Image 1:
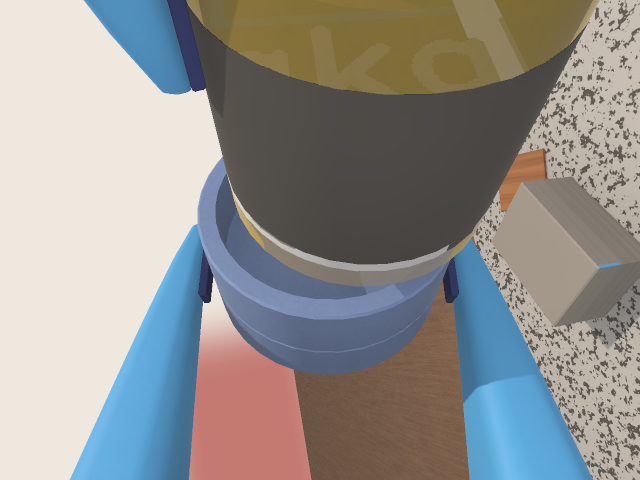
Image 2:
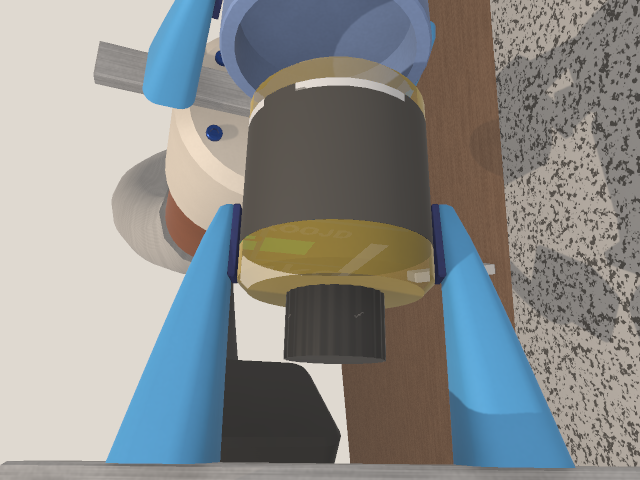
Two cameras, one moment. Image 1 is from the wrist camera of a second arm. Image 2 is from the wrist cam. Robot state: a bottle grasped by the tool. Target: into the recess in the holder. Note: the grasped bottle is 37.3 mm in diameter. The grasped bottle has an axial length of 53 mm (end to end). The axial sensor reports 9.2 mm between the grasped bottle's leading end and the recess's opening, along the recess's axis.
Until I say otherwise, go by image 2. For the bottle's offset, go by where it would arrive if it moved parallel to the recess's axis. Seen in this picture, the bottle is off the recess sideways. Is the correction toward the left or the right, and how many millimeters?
Toward the left, 2.5 mm
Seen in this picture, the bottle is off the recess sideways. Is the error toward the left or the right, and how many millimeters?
Toward the right, 2.5 mm
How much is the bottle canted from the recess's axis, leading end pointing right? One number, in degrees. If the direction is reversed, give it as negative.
+1
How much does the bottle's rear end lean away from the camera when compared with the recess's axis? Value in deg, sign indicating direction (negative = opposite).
+4
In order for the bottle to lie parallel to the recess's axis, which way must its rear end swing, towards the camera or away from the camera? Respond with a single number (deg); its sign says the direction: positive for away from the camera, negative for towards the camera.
-4
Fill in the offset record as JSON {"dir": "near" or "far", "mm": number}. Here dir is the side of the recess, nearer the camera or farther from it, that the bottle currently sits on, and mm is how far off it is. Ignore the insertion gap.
{"dir": "far", "mm": 5.4}
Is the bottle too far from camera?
Yes
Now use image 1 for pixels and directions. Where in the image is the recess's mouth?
[328, 199]
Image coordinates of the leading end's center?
[357, 181]
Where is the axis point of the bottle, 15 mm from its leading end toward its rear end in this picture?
[366, 105]
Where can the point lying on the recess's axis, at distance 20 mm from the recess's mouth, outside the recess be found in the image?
[329, 105]
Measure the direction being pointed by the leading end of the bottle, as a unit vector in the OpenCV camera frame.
[0.00, 0.52, 0.85]
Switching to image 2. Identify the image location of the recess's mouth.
[325, 58]
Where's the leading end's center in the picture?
[336, 108]
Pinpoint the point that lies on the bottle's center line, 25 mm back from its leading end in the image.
[335, 215]
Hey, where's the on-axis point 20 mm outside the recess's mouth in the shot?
[324, 135]
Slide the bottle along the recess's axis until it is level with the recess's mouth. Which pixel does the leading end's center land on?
[336, 75]
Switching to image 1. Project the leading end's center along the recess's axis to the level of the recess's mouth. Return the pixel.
[354, 218]
